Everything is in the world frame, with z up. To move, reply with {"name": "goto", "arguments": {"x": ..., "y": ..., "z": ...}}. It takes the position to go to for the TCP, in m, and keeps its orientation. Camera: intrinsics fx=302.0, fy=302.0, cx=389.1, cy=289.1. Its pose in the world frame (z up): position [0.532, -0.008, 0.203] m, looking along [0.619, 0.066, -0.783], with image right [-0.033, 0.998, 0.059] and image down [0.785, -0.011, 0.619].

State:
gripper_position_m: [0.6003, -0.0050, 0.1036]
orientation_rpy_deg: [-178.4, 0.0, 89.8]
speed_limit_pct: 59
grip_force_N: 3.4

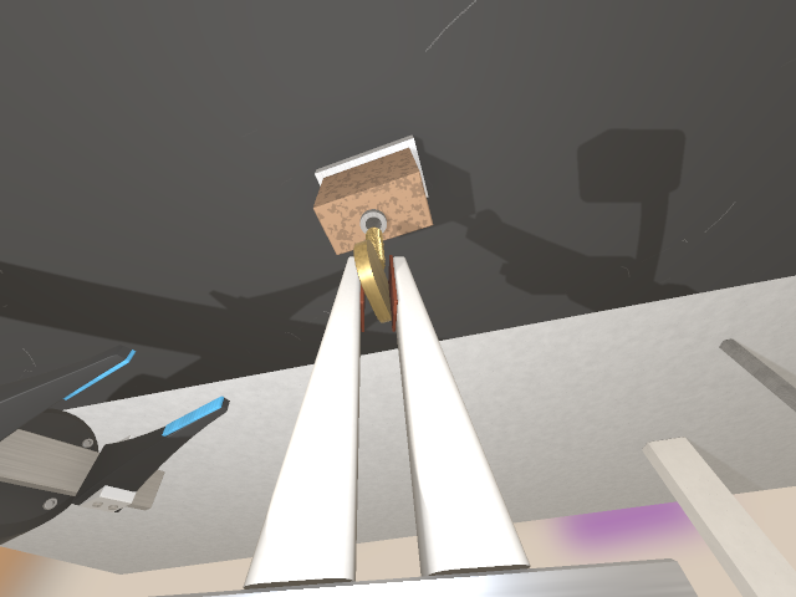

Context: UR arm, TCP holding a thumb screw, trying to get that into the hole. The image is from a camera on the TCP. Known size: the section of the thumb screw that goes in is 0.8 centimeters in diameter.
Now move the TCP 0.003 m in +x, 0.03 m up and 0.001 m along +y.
{"name": "goto", "arguments": {"x": 0.6033, "y": -0.0040, "z": 0.1336}}
